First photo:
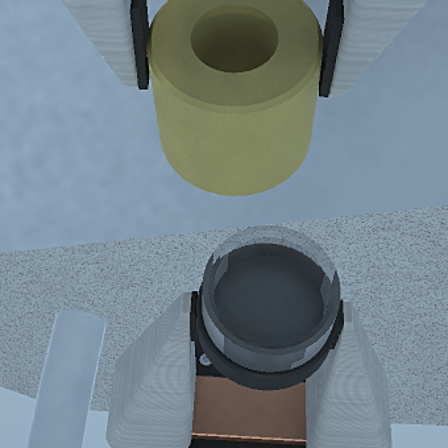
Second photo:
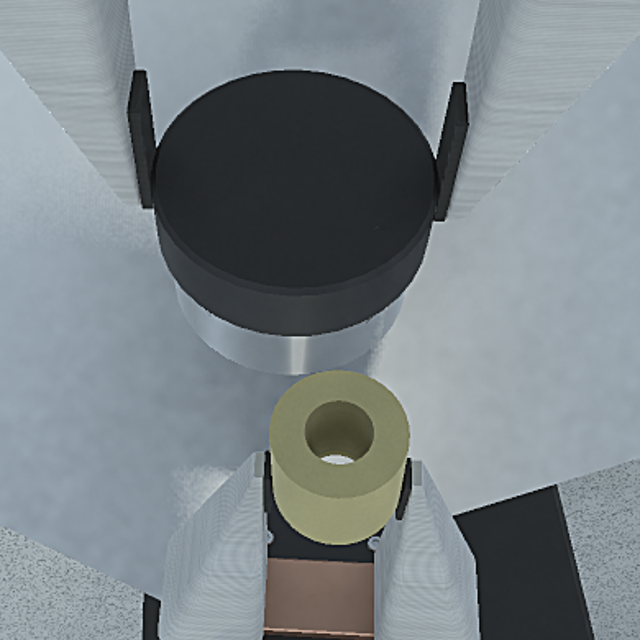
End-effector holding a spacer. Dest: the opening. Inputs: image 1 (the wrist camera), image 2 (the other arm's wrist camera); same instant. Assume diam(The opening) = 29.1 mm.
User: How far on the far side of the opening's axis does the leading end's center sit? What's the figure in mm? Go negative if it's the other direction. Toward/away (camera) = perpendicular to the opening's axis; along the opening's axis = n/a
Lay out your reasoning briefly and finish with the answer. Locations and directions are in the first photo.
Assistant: The first photo: leading end at [235, 129], opening at [271, 287]
The second photo: leading end at [339, 431], opening at [290, 272]
Let g be the gap along the axis, d the offset away from the first photo's camera, and s the offset to the right in the first photo
s ≈ -11.6 mm
In the first photo it looks 27.6 mm out along the axis: 0.4 g + 0.91 d + 0.06 s = 27.6
In the second photo it looks 32.1 mm out along the axis: 0.55 g - 0.83 d + 0.06 s = 32.1
Solving: g = 64.1 mm, d = 2.9 mm
Answer: 2.9
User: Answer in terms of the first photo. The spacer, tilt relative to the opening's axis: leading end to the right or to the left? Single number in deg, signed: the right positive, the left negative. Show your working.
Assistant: Leading end at [235, 129]
20 mm back along its center line: [234, 64]
If it were straight, that would be at [239, 62]
The difference has a component of 4.4 px to the left
At about 5.94 px/mm, that's 4.4 / 5.94 = 0.7 mm
Its tail end leans asin(0.7 / 20) = 2° that way, so its leading end points to the right
Answer: 2
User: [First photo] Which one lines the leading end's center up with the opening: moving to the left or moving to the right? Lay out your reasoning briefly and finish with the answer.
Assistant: Leading end at [235, 129], opening at [271, 287]
Gap along the axis ≈ 64.0 mm
Pushed straight in, it lands at [226, 270]
Its miss has a component of 46.1 px to the left
Scale that way ≈ 3.99 px/mm
Offset = 46.1 / 3.99 = 11.6 mm
Answer: Right
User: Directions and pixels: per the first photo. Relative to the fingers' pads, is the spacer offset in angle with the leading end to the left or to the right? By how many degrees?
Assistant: Right, 2°
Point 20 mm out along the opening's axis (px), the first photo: [277, 252]
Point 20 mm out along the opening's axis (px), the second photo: [287, 338]
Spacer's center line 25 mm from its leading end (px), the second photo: [336, 480]
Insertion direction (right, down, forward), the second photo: [0.00, -0.55, -0.84]
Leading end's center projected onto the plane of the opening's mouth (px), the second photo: [365, 254]
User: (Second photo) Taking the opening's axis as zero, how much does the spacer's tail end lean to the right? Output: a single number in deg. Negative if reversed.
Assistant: 2
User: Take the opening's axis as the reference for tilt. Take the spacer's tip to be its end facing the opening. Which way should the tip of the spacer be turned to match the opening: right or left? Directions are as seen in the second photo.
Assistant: Right
